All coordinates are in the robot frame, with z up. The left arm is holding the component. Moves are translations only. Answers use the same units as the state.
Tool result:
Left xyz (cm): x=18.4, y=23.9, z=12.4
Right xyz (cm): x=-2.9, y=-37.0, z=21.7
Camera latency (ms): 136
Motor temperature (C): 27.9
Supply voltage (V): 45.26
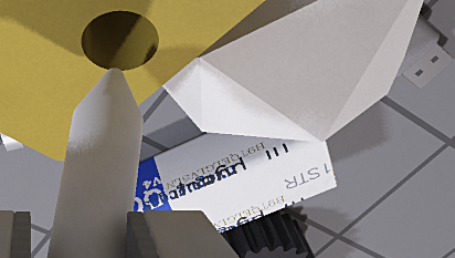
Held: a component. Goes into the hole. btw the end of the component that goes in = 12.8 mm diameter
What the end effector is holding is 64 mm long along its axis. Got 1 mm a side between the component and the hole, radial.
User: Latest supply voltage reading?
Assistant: 45.26 V

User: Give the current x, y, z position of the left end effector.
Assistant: x=18.4, y=23.9, z=12.4
